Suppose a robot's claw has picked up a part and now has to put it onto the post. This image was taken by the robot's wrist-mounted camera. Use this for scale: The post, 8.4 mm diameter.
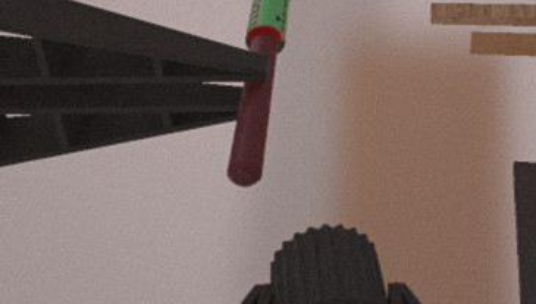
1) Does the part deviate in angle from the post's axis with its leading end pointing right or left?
Left
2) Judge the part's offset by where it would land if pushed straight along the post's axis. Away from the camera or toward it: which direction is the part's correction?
Toward the camera.
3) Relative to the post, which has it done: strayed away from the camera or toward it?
away
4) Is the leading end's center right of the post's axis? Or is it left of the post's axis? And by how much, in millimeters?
Right, 19.9 mm
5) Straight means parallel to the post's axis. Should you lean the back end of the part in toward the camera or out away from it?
away
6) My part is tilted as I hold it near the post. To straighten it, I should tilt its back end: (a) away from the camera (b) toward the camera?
a
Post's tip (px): [243, 180]
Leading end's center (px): [324, 264]
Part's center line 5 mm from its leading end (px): [326, 284]
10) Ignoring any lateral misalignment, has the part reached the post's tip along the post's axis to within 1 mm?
No
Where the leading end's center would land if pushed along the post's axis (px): [324, 208]
